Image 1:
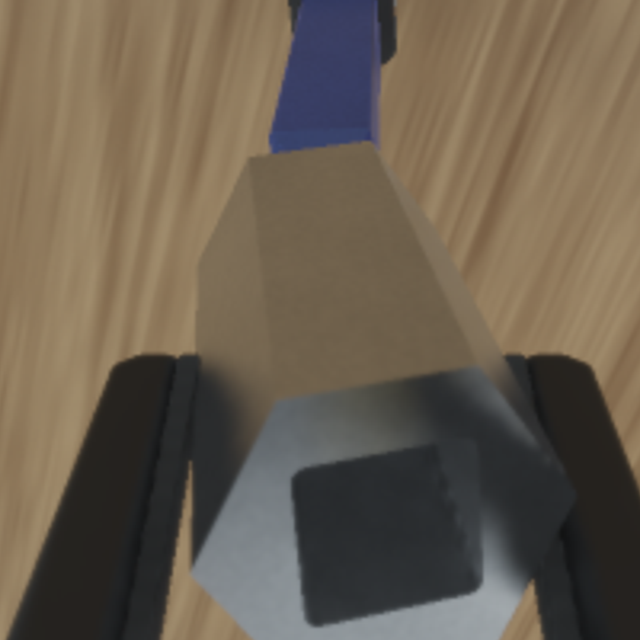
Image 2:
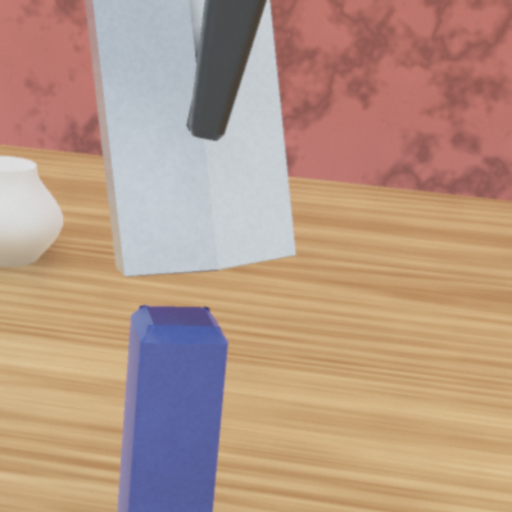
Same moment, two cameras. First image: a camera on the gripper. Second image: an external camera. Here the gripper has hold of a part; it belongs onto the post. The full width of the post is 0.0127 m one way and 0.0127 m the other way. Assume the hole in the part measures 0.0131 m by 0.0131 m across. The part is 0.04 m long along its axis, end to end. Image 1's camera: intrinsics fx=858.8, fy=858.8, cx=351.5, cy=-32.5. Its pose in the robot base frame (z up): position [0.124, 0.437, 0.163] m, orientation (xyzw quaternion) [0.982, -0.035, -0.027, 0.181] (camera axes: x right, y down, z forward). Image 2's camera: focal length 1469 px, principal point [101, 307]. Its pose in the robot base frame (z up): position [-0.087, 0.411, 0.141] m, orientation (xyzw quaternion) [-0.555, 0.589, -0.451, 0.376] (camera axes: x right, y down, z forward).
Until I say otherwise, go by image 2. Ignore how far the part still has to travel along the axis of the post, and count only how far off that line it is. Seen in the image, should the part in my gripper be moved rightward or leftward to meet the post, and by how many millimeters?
Leftward, 3 mm
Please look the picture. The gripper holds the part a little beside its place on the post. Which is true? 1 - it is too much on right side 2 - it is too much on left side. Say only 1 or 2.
1
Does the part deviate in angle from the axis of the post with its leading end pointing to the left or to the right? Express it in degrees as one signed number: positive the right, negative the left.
11
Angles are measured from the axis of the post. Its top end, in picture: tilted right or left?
left
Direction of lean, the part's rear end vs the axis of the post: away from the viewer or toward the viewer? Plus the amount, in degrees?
away, 11 deg
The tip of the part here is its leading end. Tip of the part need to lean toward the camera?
No
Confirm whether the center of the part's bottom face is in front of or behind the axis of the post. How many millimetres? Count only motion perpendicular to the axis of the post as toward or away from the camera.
0 mm
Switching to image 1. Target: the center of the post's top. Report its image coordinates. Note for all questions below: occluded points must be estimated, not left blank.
[322, 182]
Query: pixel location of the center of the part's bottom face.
[318, 244]
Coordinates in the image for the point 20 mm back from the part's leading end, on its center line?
[345, 353]
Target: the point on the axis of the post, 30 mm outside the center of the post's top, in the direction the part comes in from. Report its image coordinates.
[298, 379]
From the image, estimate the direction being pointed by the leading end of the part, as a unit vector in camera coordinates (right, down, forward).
[-0.16, -0.19, 0.97]
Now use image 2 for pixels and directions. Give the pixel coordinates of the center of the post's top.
[179, 315]
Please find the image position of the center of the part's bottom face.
[203, 263]
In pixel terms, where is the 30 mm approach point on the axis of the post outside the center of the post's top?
[195, 110]
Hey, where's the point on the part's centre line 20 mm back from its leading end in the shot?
[188, 123]
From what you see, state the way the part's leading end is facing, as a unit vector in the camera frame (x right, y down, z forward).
[0.12, 0.99, 0.11]
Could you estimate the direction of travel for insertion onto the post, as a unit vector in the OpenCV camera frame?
[-0.06, 0.95, 0.31]
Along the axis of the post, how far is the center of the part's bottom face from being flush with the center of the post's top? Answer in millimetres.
8 mm
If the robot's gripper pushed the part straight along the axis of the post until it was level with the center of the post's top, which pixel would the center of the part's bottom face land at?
[199, 316]
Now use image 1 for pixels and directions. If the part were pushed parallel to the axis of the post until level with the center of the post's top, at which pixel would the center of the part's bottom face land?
[323, 202]
